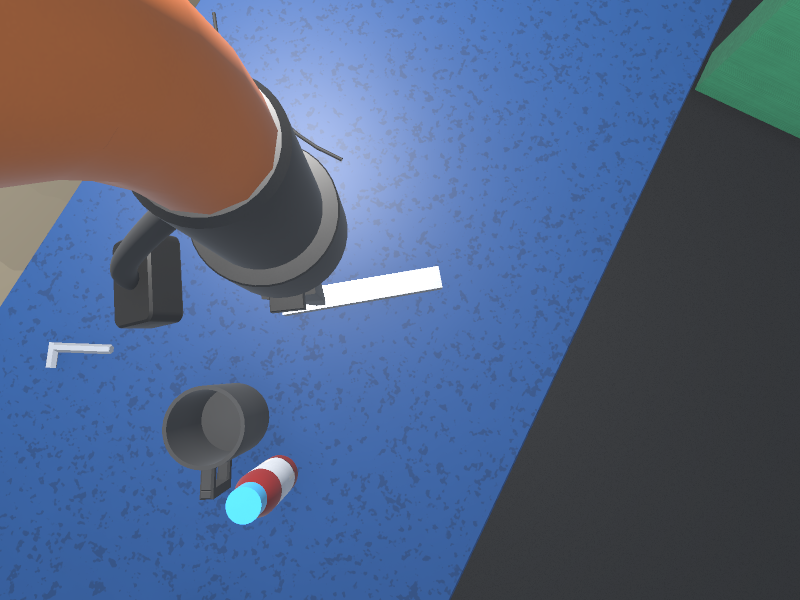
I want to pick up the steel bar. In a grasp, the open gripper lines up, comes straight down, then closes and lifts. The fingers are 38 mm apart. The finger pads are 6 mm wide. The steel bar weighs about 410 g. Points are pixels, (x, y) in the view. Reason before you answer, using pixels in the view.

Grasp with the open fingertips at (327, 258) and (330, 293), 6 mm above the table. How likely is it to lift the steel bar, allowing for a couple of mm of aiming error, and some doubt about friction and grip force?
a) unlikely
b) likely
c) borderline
Way in: a finger hits the steel bar at (327, 292).
Answer: a
